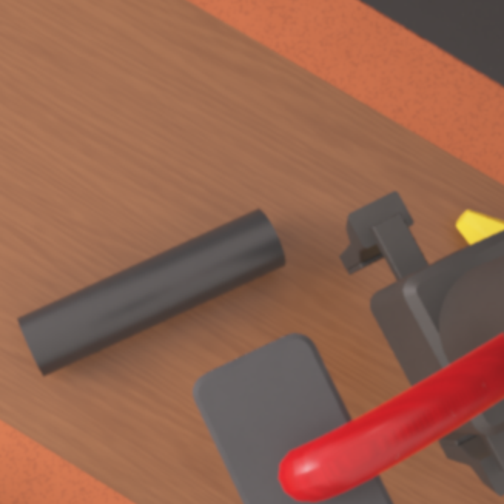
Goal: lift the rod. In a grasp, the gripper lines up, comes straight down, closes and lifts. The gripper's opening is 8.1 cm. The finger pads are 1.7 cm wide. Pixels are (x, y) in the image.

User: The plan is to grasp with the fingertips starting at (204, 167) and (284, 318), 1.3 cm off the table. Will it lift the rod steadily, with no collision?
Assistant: Yes
